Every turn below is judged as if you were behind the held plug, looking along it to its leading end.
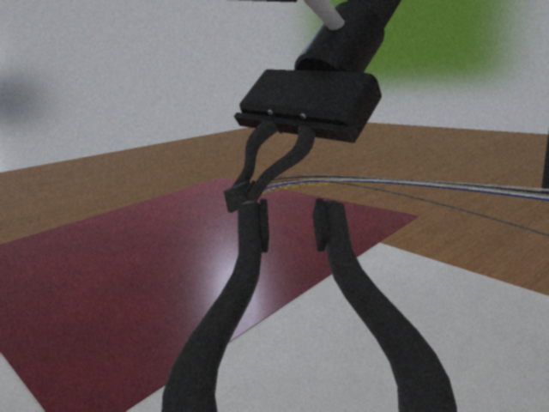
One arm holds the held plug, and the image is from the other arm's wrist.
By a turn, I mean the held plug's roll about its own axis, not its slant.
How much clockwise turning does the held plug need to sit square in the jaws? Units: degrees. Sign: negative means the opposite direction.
-8
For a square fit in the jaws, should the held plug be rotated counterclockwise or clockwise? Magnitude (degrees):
counterclockwise, 8 degrees
